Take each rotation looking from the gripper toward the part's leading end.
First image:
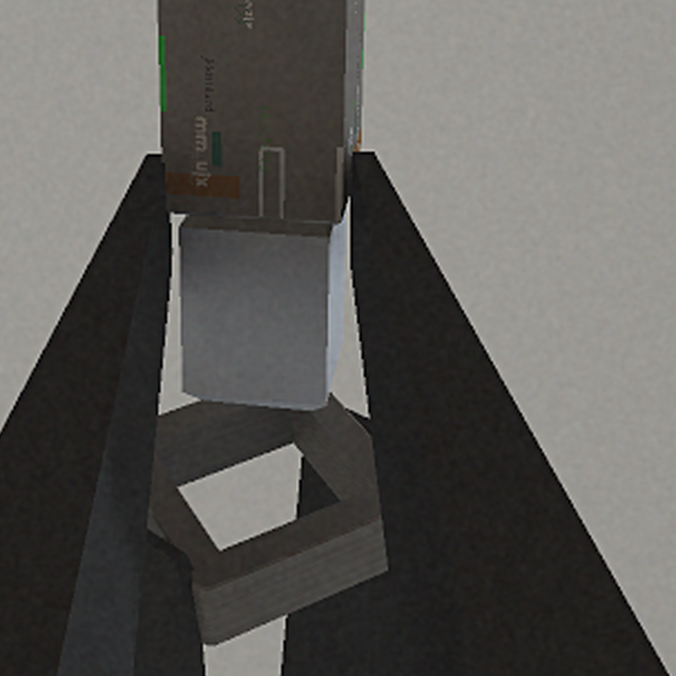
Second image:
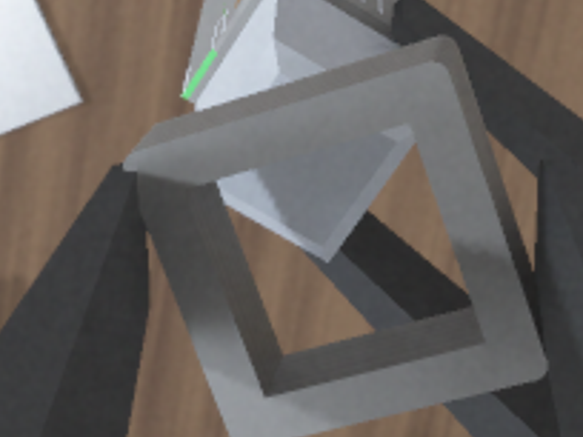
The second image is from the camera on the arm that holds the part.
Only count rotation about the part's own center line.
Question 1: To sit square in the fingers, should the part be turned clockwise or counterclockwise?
clockwise
